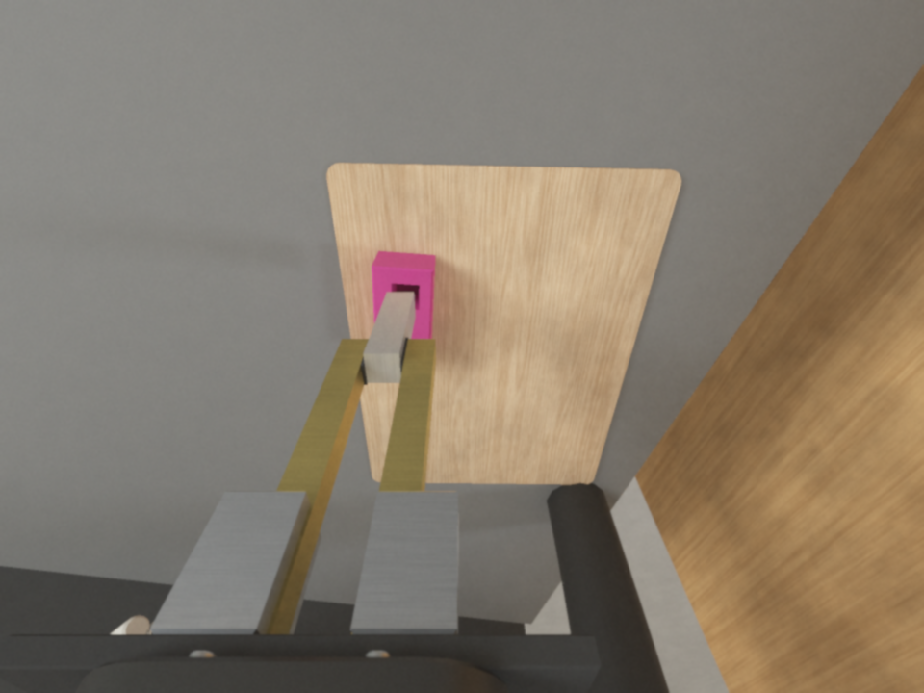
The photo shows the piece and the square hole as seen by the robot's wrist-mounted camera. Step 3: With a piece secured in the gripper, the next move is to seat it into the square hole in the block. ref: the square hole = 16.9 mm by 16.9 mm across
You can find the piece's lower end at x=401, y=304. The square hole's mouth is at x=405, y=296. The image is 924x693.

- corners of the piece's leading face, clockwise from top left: x=386, y=292, x=413, y=292, x=415, y=316, x=389, y=316
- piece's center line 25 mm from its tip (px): x=395, y=325
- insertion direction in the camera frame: [0.00, -0.55, 0.84]
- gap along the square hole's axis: 24.4 mm
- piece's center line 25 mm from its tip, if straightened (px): x=395, y=327
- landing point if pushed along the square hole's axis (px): x=406, y=285

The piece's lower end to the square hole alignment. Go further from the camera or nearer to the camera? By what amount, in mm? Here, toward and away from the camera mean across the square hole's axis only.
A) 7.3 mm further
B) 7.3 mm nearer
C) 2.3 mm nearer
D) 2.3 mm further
A

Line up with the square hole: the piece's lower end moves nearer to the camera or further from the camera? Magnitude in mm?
further, 7.3 mm

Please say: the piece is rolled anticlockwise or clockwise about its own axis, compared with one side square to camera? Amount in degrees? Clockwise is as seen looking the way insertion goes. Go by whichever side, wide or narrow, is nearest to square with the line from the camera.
anticlockwise, 19°

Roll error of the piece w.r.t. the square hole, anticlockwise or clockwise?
anticlockwise

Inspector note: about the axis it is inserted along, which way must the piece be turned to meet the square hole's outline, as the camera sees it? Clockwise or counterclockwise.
clockwise

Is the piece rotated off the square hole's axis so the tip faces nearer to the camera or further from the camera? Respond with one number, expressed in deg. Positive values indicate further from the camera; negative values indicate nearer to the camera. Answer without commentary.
+2

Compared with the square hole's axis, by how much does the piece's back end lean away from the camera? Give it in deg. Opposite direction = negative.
-2
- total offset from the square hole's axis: 7.4 mm
